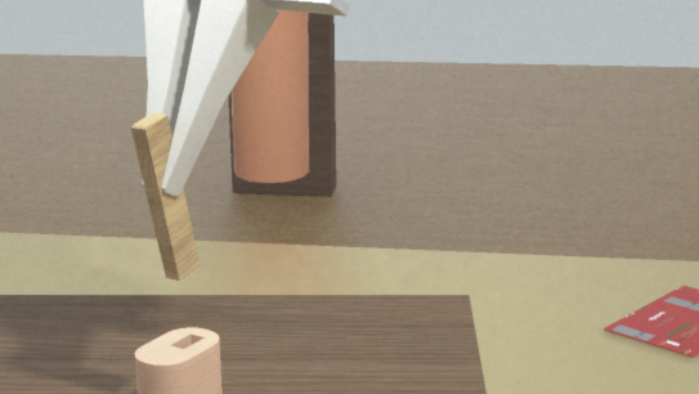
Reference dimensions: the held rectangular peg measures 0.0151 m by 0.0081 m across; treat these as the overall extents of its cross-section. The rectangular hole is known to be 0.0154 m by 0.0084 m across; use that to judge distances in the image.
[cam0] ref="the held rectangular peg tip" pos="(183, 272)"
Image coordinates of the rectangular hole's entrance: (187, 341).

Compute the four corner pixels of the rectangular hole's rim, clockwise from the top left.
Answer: (169, 345), (190, 333), (205, 337), (184, 349)
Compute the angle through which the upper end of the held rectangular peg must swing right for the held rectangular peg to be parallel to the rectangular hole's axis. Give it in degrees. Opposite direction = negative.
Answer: +8
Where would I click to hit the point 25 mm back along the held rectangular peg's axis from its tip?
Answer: (172, 224)
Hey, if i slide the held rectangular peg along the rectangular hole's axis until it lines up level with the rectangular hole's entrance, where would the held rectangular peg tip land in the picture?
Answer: (187, 341)
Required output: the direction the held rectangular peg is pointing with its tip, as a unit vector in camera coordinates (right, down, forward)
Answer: [0.14, 0.87, 0.48]
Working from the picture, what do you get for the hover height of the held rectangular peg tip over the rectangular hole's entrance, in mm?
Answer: 34.2
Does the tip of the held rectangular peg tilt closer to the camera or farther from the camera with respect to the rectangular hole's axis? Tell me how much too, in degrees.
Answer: 7° farther
